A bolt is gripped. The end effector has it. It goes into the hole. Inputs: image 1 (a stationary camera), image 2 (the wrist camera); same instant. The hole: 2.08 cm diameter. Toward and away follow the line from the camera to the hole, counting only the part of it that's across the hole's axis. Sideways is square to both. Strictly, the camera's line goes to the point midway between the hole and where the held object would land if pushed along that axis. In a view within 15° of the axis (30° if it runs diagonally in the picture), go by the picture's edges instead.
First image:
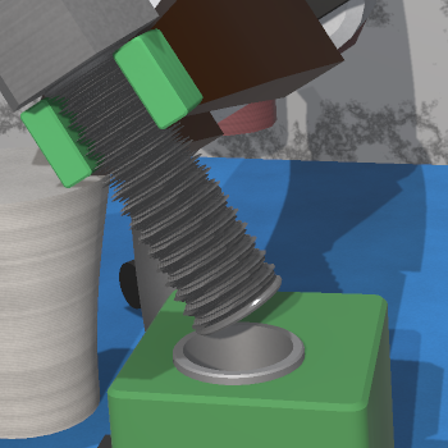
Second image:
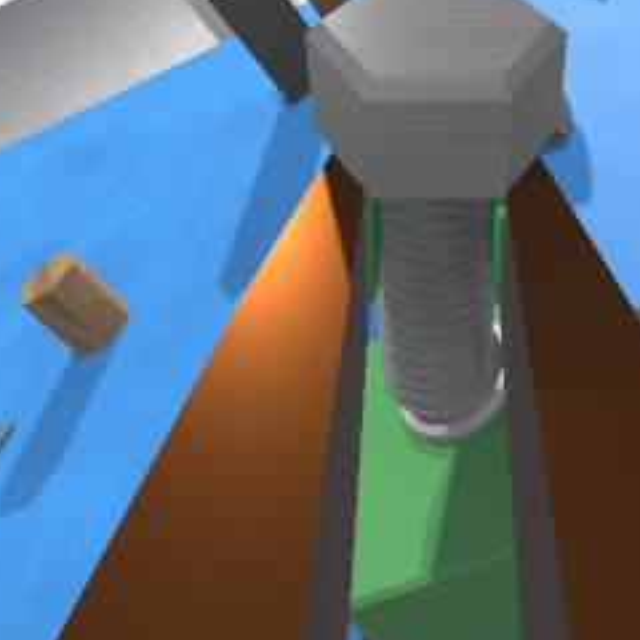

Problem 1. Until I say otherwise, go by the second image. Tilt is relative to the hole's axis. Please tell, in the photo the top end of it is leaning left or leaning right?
right
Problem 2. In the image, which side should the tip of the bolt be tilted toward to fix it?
Right
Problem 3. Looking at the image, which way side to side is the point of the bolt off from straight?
Left
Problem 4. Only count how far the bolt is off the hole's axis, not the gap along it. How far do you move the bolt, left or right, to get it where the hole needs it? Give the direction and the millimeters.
2.2 mm right
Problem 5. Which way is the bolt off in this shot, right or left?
It's off to the left.
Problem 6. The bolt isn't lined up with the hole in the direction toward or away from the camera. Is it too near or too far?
Too near
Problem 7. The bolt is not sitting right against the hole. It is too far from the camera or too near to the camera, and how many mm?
Too near to the camera, by 3.1 mm.
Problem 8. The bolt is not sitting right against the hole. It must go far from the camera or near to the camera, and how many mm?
Far from the camera, by 3.1 mm.
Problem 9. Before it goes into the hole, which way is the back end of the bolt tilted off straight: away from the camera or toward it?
The back end is tilted 18.7° toward the camera.
